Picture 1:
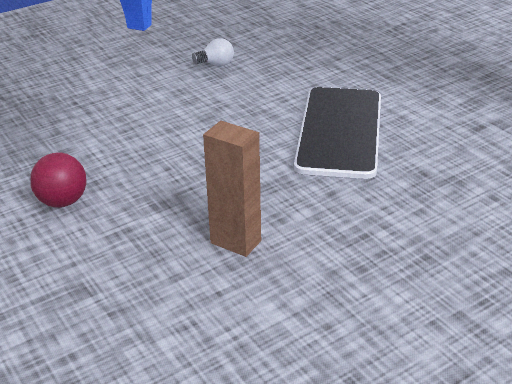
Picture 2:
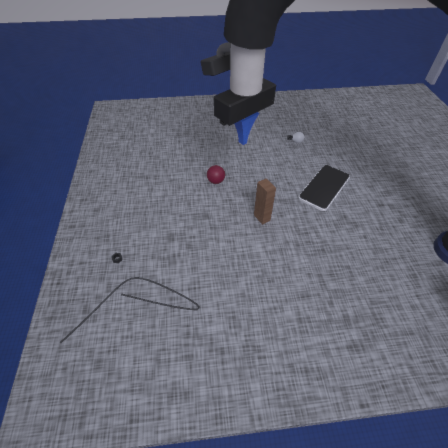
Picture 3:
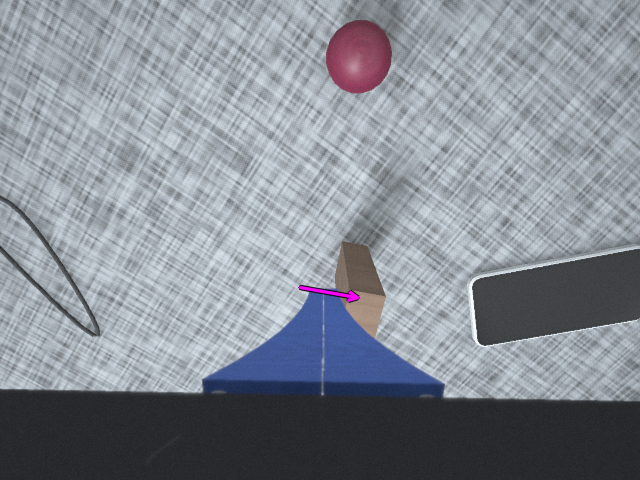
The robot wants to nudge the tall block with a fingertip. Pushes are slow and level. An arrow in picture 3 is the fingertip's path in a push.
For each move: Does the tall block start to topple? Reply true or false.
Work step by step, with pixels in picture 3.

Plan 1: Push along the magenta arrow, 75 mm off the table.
Center of mass: (355, 284)
Path: (300, 287) to (357, 297)
The push is 75 mm up, and the edge of the base is 12 mm past the center of mass.
Tipping takes table friction over about 0.2, and most tables have more.
Answer: true
